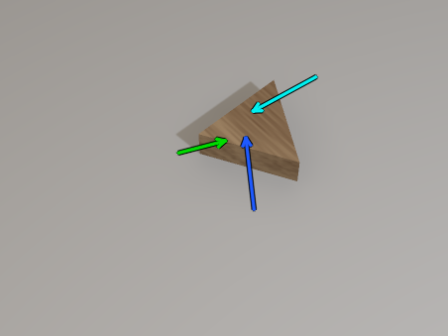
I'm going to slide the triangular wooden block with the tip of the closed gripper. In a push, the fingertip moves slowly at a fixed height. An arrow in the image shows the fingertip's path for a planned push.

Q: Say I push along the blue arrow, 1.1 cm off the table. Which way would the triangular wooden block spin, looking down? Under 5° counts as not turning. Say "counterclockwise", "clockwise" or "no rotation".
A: clockwise

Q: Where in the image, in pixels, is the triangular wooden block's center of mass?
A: [256, 134]

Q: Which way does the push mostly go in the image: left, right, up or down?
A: up

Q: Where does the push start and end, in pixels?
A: From [254, 209] to [245, 137]
